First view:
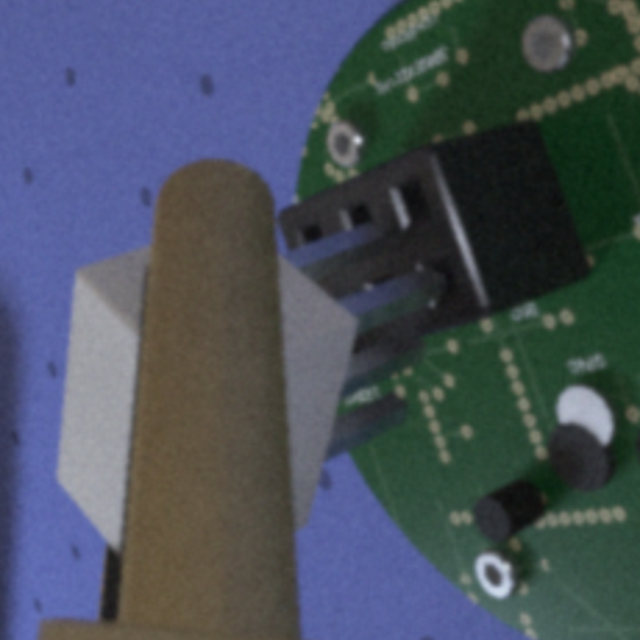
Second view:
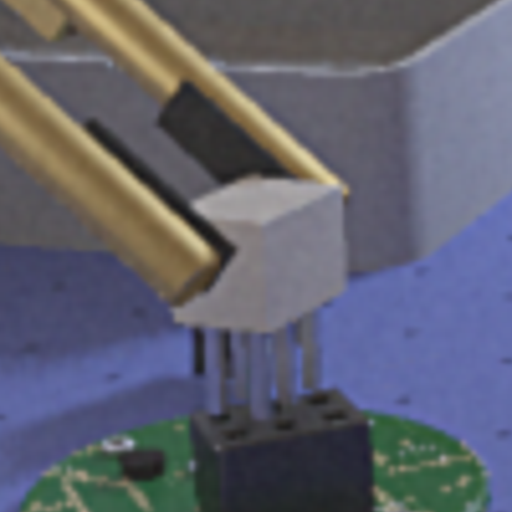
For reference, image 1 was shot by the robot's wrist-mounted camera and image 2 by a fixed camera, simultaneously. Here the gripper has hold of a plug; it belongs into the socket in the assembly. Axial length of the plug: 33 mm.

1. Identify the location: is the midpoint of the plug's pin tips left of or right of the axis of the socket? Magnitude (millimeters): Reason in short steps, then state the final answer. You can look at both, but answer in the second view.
Tip at [266, 399], socket at [278, 416]
Gap along the axis ≈ 0.7 mm
Pushed straight in, it lands at [266, 403]
Its miss has a component of 10.8 px left
Scale that way ≈ 6.34 px/mm
Offset = 10.8 / 6.34 = 1.7 mm
Final answer: Left, 1.7 mm
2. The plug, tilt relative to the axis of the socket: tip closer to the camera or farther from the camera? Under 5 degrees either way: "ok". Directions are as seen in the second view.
ok
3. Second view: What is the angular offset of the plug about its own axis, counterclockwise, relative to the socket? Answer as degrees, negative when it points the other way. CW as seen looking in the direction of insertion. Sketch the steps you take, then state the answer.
Across its tip, its midline runs from [238, 396] to [294, 403]
Matched to the socket, that would run from [257, 390] to [276, 408]
So it's rolled about 43° counterclockwise
Final answer: +43
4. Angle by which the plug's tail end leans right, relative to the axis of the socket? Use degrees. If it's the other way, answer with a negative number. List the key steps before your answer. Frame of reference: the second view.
Tip at [266, 399]
30 mm back along its center line: [256, 216]
If it were straight, that would be at [251, 219]
The difference has a component of 4.7 px right
At about 6.43 px/mm, that's 4.7 / 6.43 = 0.7 mm
Its tail end leans asin(0.7 / 30) = 1° that way, so its tip points left
Final answer: +1
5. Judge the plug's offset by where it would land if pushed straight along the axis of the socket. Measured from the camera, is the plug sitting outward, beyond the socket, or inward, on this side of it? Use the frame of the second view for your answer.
Outward
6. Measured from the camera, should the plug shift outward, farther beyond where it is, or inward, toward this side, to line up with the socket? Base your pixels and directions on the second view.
Inward
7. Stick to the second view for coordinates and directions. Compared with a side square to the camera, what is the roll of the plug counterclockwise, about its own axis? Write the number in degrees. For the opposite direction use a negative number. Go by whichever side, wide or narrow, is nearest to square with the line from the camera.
-31
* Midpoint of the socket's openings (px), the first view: [371, 261]
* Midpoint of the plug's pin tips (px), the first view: [388, 323]
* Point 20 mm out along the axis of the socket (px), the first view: [217, 311]
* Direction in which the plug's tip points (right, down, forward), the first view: [0.78, -0.24, 0.57]
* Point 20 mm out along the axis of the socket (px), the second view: [269, 296]
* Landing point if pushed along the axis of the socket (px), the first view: [393, 321]
